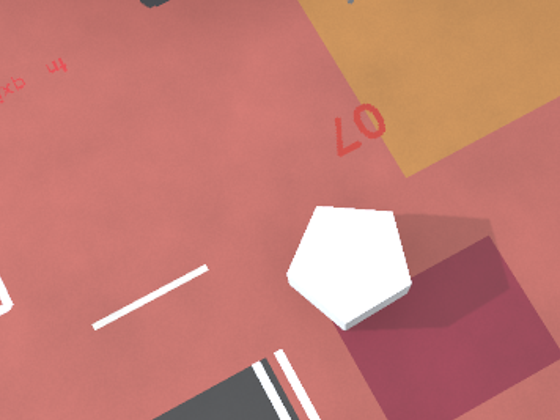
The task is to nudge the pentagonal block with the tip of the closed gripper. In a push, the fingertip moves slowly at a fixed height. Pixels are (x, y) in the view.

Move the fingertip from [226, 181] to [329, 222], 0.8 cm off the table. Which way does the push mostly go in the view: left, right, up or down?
right

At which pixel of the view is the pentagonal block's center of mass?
[350, 265]

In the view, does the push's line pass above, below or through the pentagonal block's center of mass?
Above it

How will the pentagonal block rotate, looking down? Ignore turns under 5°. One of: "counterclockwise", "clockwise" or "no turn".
clockwise
